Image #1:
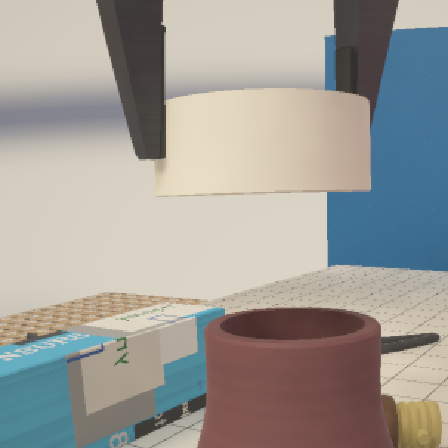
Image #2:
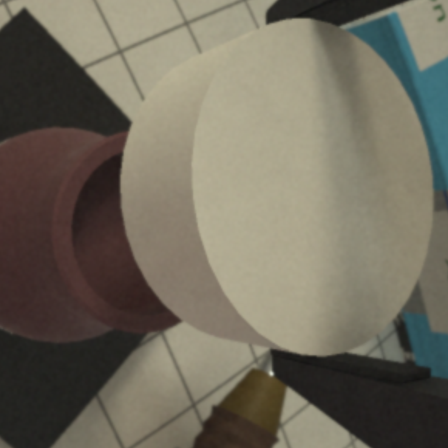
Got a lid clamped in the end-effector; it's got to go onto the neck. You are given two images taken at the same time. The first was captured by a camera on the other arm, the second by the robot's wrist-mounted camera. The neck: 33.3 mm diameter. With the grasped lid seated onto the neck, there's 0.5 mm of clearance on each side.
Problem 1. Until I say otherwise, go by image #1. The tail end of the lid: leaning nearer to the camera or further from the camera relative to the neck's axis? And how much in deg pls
further, 1 deg
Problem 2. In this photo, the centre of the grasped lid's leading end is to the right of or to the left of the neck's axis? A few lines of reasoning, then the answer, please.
Leading end at [263, 192], neck at [292, 323]
Gap along the axis ≈ 24.4 mm
Pushed straight on, it lands at [266, 324]
Its miss has a component of 26.7 px to the left
Scale that way ≈ 5.36 px/mm
Offset = 26.7 / 5.36 = 5.0 mm
=> left
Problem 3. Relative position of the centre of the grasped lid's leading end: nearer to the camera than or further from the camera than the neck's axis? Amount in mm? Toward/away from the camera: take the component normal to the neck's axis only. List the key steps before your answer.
Image #1: leading end at [263, 192], neck at [292, 323]
Image #2: leading end at [248, 193], neck at [149, 231]
Let g be the gap along the axis, d the offset away from image #1's camera, and s the offset to the right in image #1
s ≈ -5.0 mm
In image #1 it looks 23.7 mm out along the axis: 0.98 g + 0.21 d = 23.7
In image #2 it looks 13.6 mm out along the axis: 0.47 g + 0.72 d - 0.51 s = 13.6
Solving: g = 24.3 mm, d = -0.5 mm
=> nearer, 0.5 mm
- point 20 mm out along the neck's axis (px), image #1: [291, 216]
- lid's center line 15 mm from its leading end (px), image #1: [261, 110]
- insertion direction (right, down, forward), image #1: [0.01, 0.97, 0.24]
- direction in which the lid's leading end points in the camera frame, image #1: [0.02, 0.97, 0.23]
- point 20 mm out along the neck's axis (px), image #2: [217, 228]
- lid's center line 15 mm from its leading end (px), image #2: [325, 185]
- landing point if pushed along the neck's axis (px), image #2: [160, 203]
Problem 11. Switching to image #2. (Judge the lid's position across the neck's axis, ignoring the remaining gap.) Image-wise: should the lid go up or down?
Down
